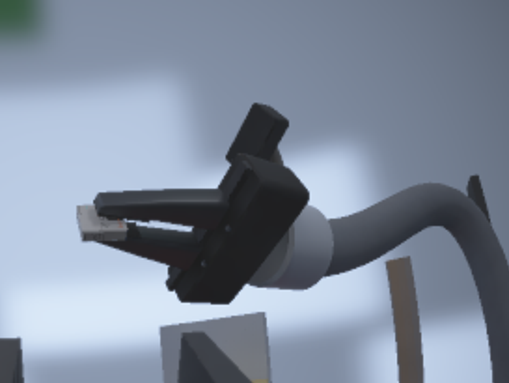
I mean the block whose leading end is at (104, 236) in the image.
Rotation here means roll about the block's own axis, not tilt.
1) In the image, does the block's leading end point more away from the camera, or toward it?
toward
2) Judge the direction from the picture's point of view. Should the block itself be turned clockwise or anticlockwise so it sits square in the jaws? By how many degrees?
14° clockwise
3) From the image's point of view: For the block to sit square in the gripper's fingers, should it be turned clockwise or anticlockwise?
clockwise
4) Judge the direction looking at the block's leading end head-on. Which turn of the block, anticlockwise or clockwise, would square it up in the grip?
clockwise
